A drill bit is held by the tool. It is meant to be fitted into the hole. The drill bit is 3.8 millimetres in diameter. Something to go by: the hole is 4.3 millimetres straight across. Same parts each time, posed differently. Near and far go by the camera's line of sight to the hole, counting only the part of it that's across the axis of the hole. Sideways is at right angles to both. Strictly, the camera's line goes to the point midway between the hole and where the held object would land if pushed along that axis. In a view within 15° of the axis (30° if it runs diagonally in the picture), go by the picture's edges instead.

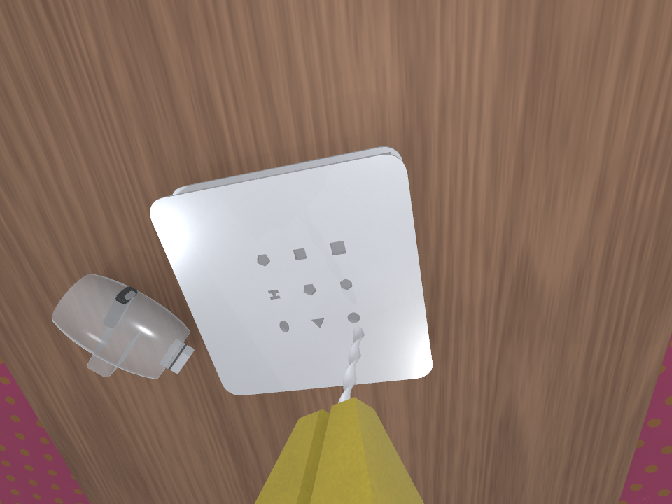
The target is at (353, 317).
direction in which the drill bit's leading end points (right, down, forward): [0.18, -0.47, 0.86]

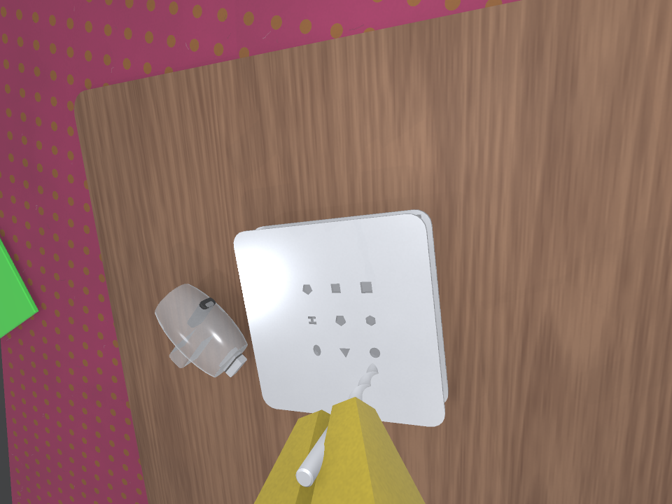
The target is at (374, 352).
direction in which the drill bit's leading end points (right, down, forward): [0.35, -0.09, 0.93]

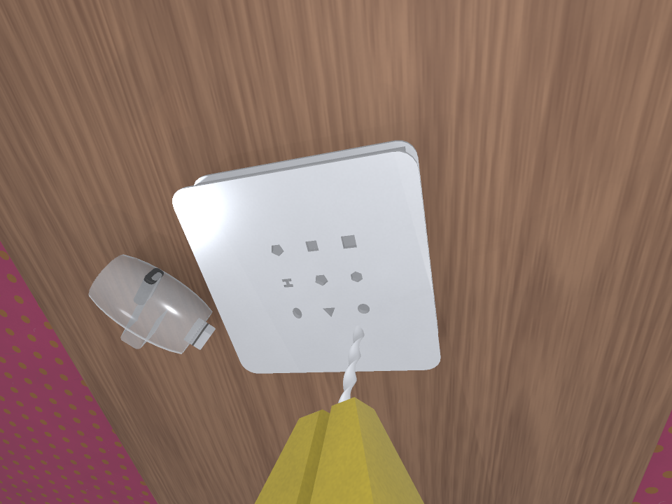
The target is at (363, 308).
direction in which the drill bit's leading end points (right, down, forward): [0.18, -0.47, 0.86]

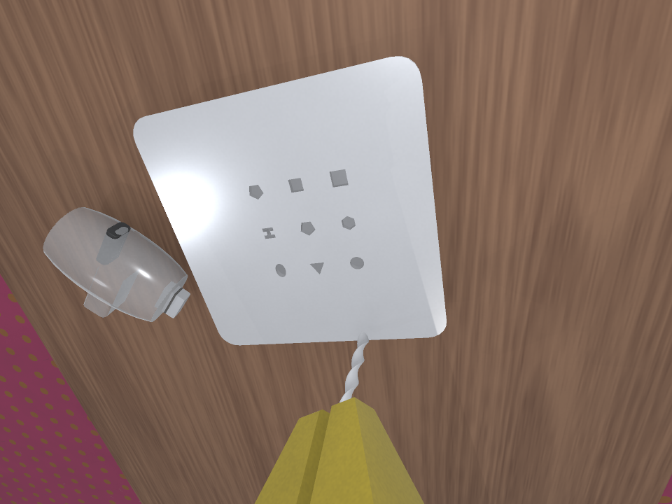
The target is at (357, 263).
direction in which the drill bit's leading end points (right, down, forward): [0.23, -0.41, 0.88]

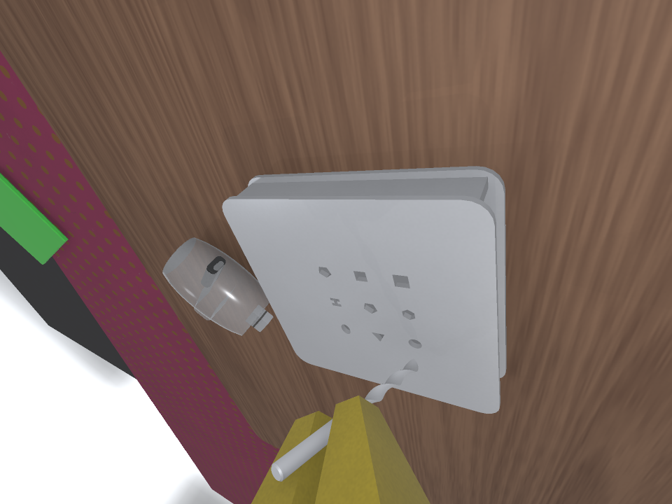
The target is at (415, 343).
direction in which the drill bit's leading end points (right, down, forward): [0.67, -0.18, 0.72]

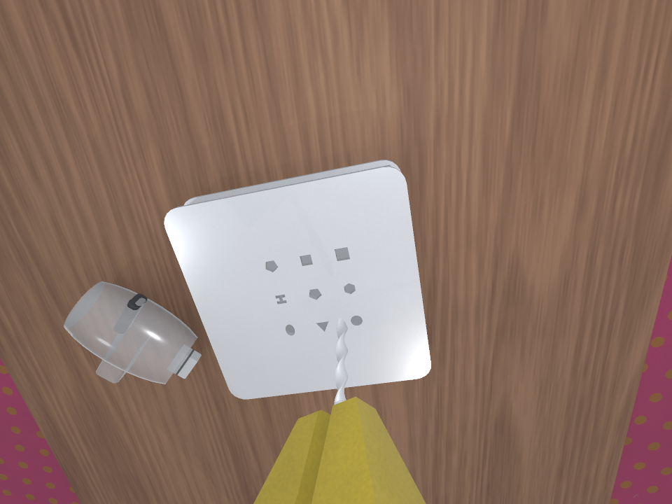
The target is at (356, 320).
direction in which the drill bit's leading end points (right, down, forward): [0.02, -0.54, 0.84]

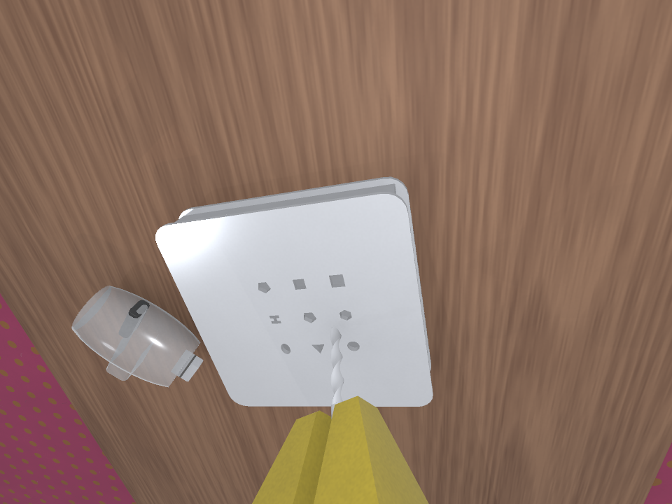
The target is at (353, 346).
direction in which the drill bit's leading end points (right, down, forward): [-0.02, -0.46, 0.89]
